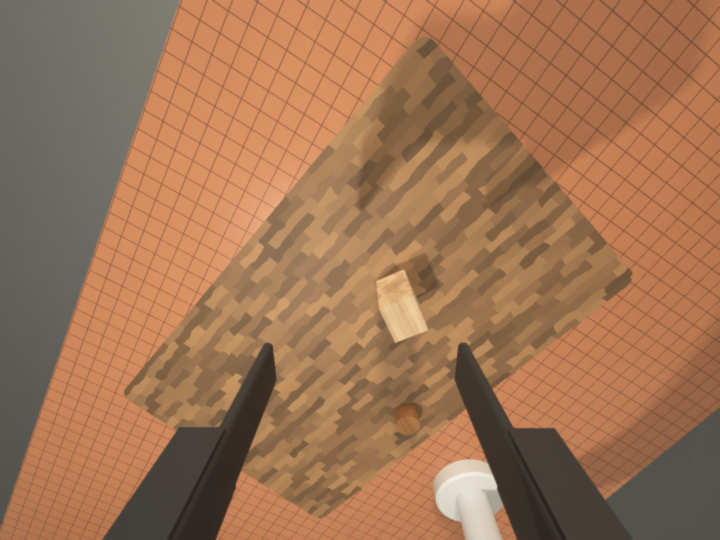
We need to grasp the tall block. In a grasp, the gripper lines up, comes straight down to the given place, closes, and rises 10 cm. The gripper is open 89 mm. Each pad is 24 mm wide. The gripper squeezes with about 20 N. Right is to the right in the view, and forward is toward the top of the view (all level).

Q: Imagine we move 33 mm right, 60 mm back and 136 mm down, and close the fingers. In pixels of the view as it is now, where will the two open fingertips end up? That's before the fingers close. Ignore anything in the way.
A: (352, 329) and (446, 329)

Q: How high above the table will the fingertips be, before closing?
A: 42 mm

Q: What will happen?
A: A finger catches its edge, and pushes it aside.
